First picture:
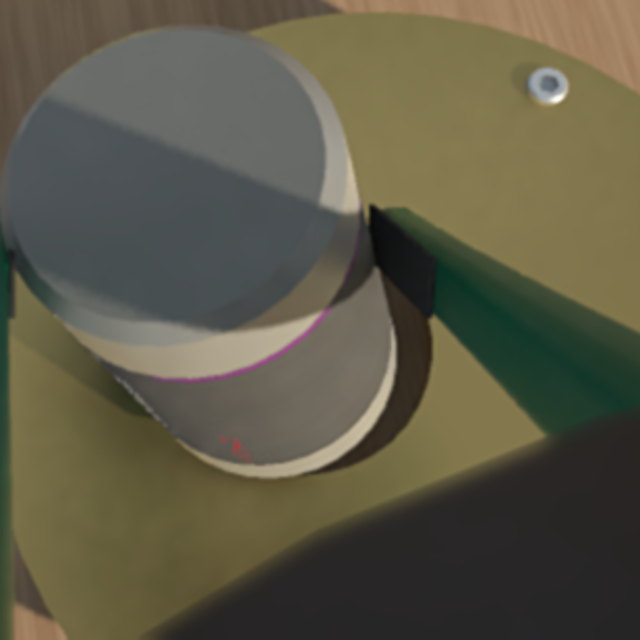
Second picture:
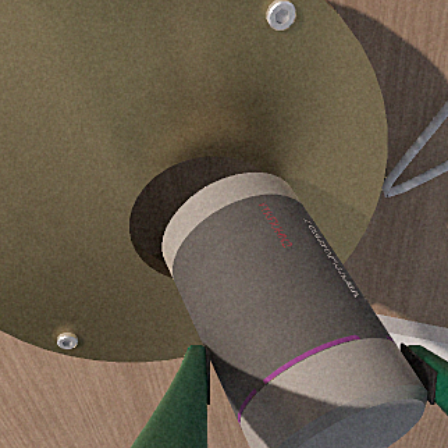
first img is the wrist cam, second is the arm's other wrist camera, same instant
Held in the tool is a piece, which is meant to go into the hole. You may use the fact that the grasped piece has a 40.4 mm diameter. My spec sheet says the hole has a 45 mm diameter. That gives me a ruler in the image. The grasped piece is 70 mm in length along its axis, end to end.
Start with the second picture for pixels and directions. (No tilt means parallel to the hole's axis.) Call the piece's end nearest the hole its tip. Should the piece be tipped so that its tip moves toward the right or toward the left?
Its tip should move toward the right.
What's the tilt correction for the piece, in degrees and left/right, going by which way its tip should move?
10° right
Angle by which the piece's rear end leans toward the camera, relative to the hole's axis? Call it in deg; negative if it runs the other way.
-11
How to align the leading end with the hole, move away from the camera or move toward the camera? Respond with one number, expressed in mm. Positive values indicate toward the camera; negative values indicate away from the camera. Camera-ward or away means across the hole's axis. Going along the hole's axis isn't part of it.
-2.5
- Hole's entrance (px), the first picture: (292, 336)
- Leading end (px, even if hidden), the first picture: (266, 353)
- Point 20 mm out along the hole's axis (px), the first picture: (303, 313)
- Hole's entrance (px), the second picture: (206, 224)
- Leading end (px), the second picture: (227, 225)
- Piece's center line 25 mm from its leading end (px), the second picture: (264, 291)
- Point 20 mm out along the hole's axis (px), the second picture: (218, 269)
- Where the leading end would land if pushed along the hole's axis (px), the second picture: (223, 212)
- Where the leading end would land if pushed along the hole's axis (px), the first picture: (263, 359)
